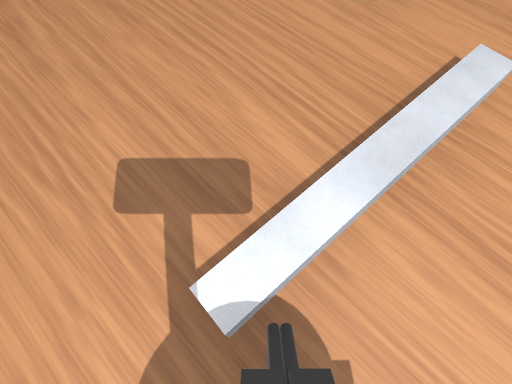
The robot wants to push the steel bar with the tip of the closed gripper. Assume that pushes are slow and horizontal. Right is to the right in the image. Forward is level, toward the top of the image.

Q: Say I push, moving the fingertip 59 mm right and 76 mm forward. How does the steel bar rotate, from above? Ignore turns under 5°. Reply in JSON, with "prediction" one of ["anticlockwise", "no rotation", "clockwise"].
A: {"prediction": "no rotation"}

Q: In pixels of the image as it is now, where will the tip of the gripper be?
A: (374, 202)
